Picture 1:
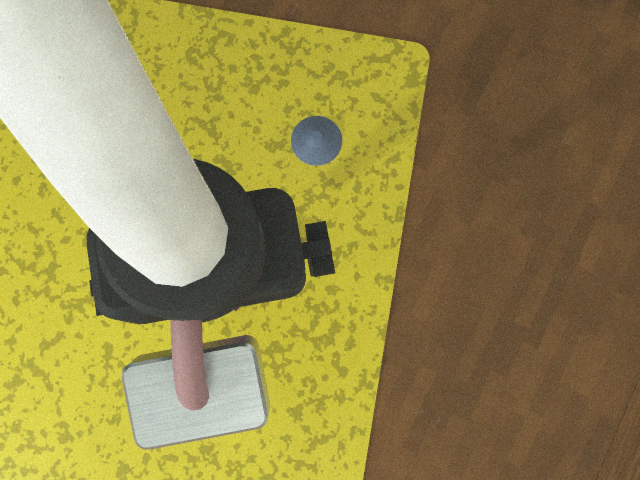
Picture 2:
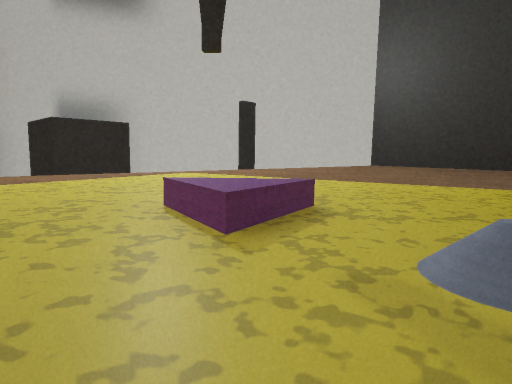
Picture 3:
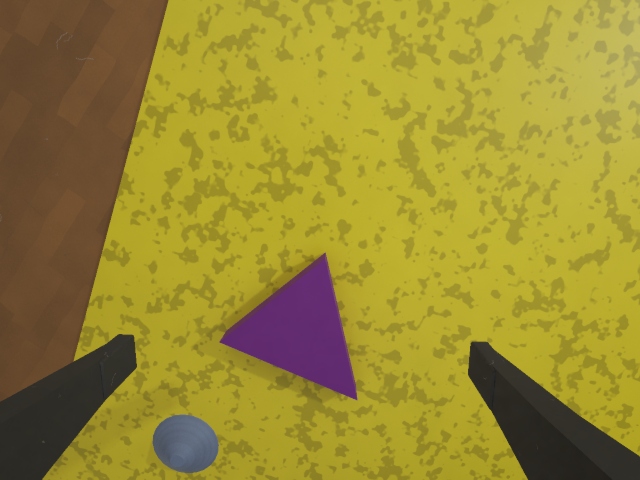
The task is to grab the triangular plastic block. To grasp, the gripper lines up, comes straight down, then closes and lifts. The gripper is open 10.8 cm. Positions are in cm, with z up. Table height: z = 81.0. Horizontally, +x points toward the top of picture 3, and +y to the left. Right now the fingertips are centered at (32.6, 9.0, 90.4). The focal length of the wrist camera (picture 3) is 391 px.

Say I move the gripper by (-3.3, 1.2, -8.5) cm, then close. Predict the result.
It's held firmly, and lifts cleanly.

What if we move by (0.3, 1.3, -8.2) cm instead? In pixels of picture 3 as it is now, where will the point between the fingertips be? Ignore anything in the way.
(288, 274)

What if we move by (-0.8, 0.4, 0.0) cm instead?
(286, 376)

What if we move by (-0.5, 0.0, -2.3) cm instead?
(305, 336)

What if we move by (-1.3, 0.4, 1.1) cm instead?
(284, 410)

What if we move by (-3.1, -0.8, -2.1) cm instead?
(324, 402)

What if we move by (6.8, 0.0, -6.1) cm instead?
(310, 146)

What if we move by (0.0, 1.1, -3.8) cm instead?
(280, 310)
